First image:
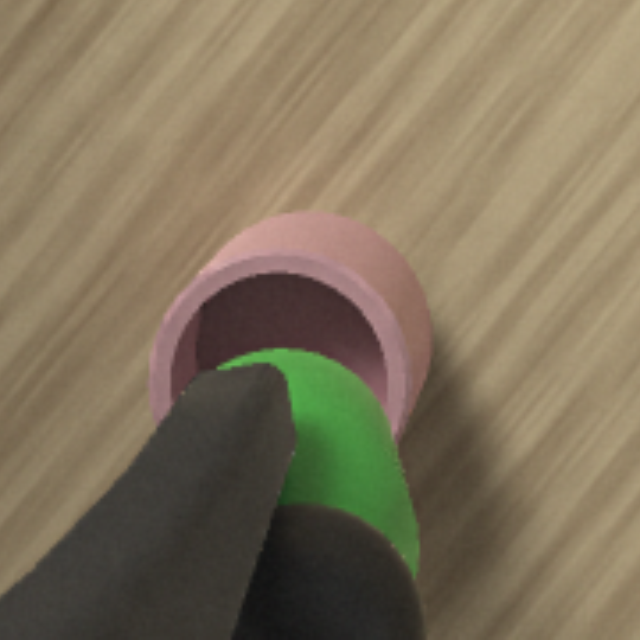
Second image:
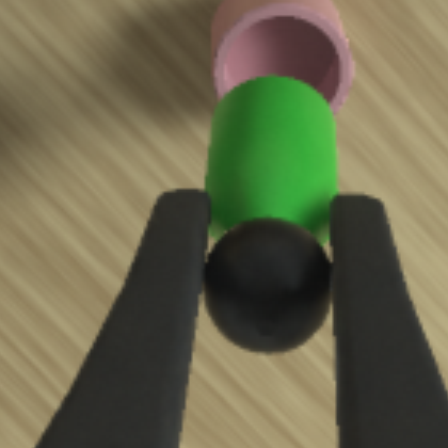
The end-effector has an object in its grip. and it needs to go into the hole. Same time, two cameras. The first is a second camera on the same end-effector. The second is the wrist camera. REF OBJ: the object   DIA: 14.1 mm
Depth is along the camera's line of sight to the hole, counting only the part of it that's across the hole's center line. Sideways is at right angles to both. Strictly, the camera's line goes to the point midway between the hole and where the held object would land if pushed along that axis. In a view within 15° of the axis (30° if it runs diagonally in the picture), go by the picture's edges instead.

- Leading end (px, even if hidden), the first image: (278, 465)
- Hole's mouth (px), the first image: (278, 383)
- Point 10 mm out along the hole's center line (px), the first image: (253, 423)
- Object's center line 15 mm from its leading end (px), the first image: (288, 550)
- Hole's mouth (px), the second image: (282, 72)
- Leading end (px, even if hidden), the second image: (273, 128)
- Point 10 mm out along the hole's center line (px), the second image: (287, 101)
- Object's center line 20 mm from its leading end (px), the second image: (269, 235)
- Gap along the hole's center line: 14 mm
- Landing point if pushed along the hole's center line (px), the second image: (267, 86)
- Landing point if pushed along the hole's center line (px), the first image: (311, 407)
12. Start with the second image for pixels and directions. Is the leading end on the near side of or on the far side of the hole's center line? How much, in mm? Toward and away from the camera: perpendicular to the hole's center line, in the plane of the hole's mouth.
2 mm to the far side
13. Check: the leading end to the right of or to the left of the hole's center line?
Left
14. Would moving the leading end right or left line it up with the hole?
Right
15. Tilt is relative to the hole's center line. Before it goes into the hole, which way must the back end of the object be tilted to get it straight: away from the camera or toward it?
The back end must be tilted 10° toward the camera.
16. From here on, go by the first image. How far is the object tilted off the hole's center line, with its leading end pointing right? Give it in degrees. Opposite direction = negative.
-11
